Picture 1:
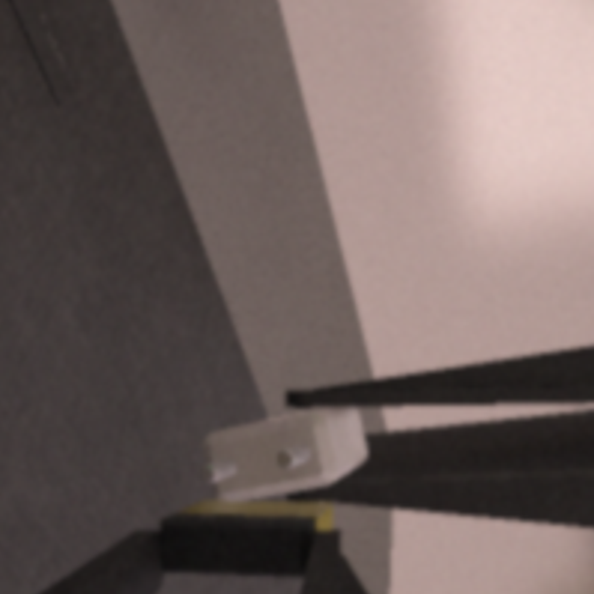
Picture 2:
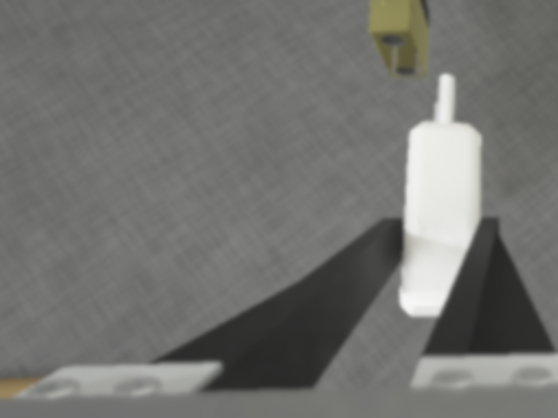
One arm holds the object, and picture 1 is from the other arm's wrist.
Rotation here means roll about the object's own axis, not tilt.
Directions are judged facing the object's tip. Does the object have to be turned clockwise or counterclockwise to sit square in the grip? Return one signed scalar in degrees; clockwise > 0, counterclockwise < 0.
+12
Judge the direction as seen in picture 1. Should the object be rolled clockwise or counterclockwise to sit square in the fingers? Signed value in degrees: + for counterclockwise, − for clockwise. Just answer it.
-12
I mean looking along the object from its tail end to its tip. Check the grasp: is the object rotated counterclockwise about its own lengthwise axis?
No
